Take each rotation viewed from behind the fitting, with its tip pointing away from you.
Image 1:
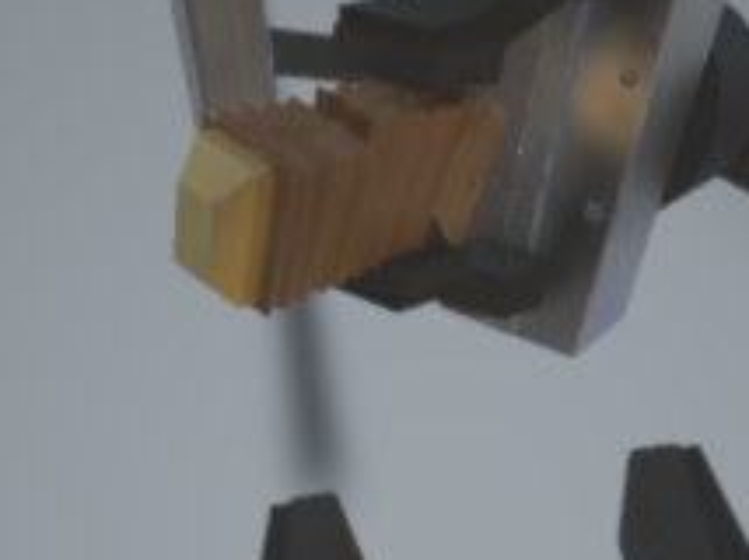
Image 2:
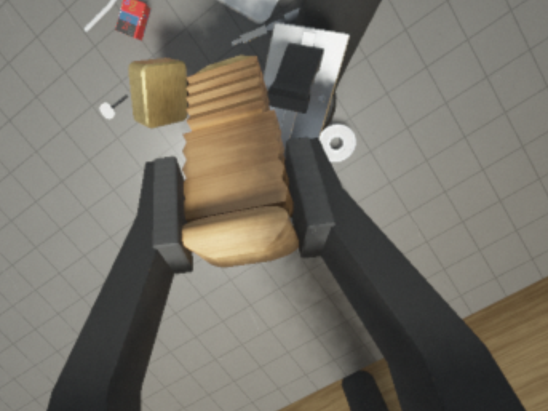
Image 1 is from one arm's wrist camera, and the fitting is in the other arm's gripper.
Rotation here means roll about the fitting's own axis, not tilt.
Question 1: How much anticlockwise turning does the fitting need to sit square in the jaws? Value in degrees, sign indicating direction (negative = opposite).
-13
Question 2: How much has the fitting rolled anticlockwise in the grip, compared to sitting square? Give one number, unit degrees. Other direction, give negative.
13
